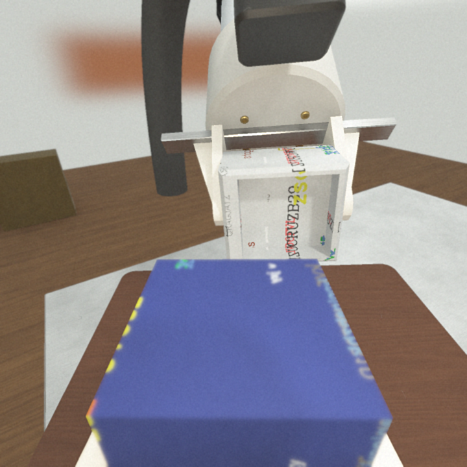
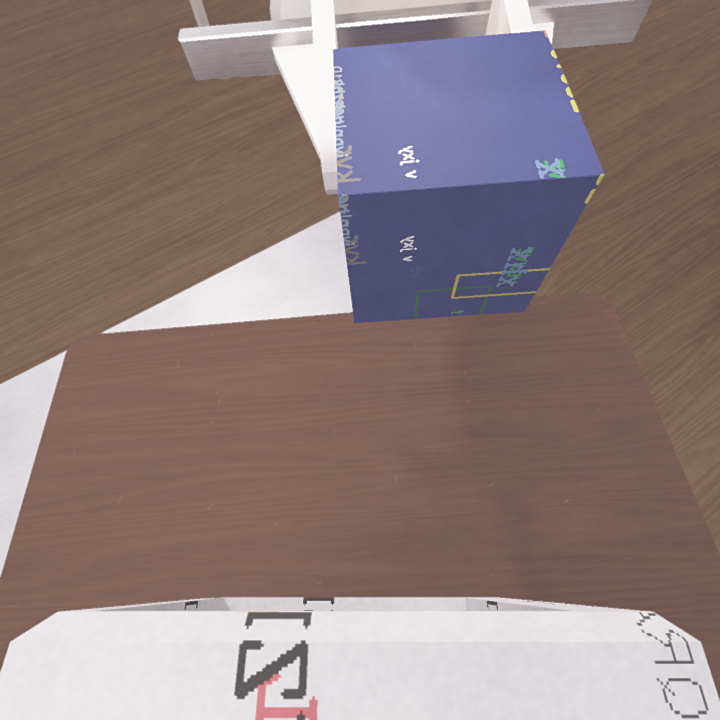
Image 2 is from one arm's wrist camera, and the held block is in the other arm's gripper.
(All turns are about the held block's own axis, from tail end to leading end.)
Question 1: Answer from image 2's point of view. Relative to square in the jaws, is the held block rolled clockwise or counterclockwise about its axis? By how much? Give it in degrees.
0°
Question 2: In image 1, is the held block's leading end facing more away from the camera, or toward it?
away
